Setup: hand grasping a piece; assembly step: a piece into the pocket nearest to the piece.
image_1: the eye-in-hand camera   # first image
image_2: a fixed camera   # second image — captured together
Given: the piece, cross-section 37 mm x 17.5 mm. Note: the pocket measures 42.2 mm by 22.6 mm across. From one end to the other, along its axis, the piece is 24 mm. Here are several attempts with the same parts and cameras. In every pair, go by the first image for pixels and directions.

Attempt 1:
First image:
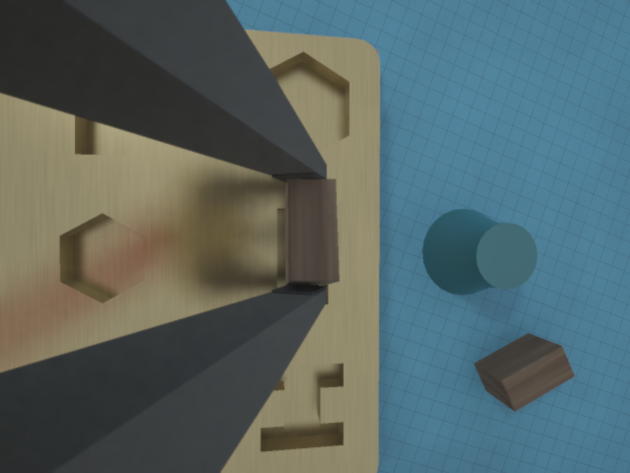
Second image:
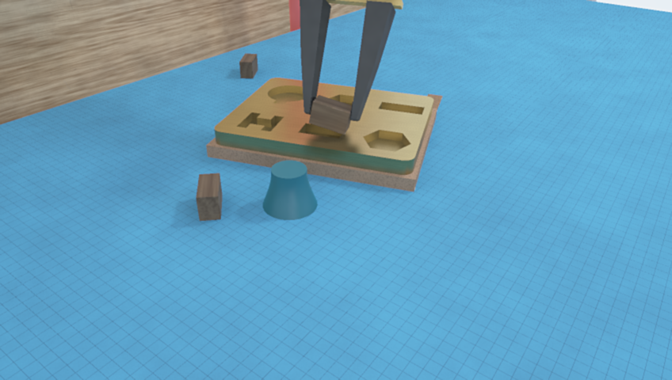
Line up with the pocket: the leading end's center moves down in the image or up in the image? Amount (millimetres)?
down, 7.5 mm

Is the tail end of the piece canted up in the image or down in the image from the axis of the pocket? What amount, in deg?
up, 11°
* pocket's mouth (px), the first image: (303, 257)
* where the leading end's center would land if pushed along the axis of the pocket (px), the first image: (304, 239)

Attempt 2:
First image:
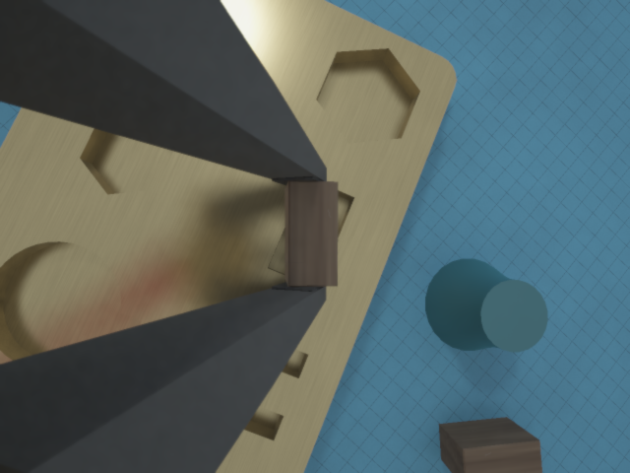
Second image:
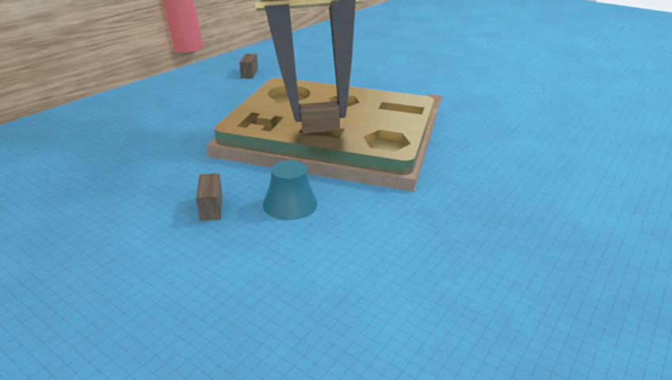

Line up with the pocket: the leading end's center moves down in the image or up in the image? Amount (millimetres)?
up, 0.9 mm

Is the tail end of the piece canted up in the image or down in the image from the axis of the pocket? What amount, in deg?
down, 4°
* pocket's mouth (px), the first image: (311, 232)
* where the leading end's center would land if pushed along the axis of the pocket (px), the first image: (305, 234)

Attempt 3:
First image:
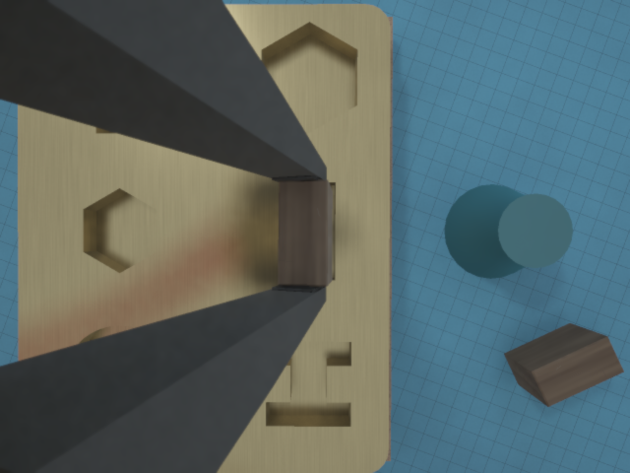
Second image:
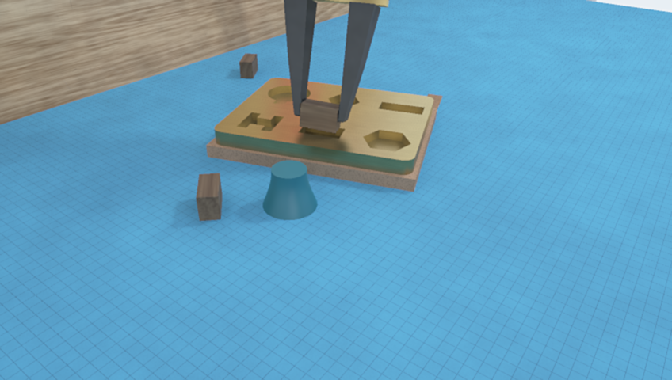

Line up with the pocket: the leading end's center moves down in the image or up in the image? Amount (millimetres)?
up, 1.9 mm

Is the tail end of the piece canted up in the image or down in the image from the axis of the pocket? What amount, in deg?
up, 3°
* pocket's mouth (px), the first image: (309, 231)
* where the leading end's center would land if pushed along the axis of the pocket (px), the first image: (311, 235)
